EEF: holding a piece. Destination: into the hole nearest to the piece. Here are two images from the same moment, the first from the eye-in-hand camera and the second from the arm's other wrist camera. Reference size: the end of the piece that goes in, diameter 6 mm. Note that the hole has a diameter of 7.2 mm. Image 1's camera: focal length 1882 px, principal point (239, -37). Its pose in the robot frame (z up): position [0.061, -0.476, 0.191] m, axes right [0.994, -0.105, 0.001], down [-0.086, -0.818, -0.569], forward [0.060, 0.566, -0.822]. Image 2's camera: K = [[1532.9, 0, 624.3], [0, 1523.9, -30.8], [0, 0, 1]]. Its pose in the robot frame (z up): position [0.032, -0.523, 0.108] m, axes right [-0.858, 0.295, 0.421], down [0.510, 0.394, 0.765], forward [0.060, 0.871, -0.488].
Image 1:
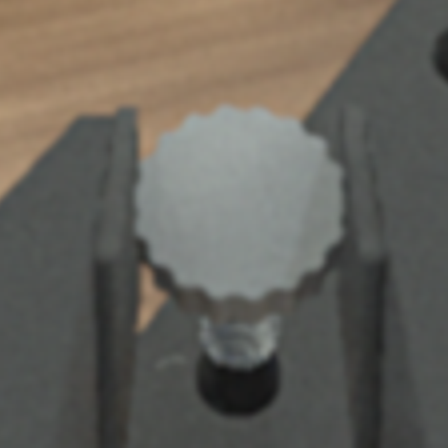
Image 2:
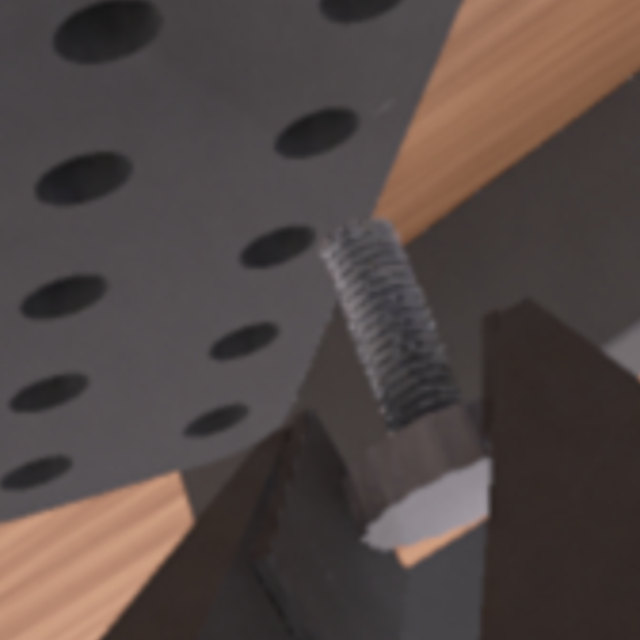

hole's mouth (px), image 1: (238, 376)
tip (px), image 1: (239, 331)
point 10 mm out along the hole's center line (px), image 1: (238, 325)
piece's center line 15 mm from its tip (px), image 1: (239, 244)
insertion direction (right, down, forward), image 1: [0.00, 0.57, 0.82]
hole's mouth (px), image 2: (317, 133)
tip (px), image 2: (356, 237)
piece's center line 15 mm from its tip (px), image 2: (425, 412)
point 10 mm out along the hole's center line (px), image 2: (359, 238)
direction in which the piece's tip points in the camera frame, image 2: [-0.42, -0.76, 0.49]
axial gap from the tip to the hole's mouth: 0.010 m
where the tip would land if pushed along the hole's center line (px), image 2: (314, 131)
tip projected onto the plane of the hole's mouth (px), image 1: (239, 383)
